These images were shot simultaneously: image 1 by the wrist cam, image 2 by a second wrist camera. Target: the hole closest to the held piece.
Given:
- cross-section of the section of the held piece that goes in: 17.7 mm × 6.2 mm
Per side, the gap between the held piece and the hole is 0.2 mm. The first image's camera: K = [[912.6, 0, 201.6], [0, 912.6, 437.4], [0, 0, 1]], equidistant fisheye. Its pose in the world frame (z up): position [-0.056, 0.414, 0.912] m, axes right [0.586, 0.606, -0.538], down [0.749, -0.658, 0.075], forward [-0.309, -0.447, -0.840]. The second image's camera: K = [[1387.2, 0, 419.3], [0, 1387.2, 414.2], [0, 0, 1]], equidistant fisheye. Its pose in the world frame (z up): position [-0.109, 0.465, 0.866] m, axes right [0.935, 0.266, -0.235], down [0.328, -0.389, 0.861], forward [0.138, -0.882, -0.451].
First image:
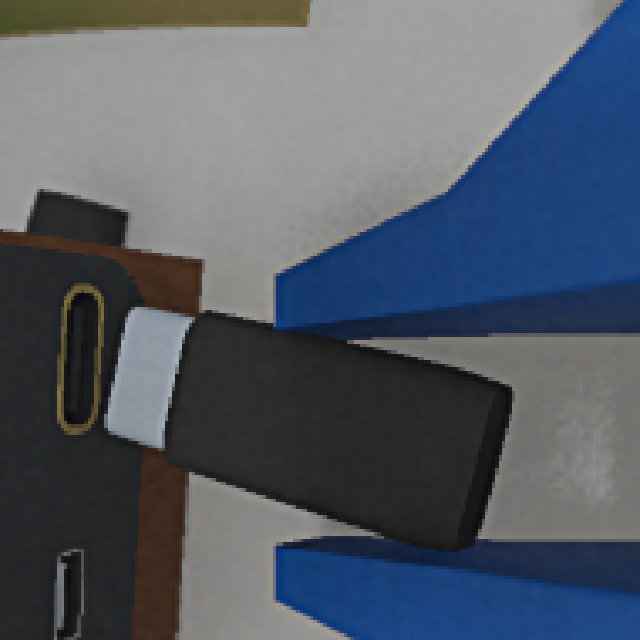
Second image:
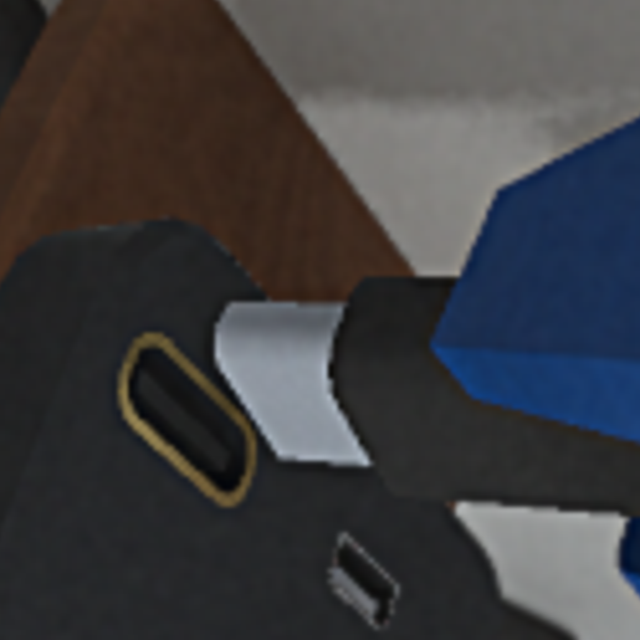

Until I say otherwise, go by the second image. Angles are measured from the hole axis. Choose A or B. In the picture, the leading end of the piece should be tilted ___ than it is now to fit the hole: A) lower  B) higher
A
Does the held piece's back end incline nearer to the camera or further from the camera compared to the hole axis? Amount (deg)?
6° further
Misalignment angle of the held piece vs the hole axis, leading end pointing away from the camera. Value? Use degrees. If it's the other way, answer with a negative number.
-6
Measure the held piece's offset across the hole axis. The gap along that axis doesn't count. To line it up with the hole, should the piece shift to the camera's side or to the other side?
the camera's side
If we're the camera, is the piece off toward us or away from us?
away from us
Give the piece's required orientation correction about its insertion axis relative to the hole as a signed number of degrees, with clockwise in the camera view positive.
-4°
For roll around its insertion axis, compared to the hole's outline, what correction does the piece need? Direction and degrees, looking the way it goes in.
Counterclockwise 4°
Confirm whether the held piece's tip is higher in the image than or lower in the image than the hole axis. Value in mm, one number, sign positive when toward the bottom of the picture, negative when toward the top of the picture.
-3
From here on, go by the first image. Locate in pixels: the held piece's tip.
[128, 370]
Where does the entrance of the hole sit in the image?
[80, 359]
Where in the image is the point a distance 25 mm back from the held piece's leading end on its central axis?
[290, 414]
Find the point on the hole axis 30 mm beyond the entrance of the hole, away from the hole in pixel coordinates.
[279, 381]
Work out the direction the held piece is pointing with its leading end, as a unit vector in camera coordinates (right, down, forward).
[-0.82, -0.25, 0.51]
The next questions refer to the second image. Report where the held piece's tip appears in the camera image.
[258, 382]
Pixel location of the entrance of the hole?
[191, 422]
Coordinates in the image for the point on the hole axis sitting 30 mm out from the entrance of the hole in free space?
[513, 419]
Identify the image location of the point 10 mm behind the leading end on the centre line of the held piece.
[365, 388]
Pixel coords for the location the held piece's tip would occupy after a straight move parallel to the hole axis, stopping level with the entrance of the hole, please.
[213, 384]
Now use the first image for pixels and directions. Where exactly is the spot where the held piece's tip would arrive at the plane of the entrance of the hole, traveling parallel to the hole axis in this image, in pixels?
[101, 367]
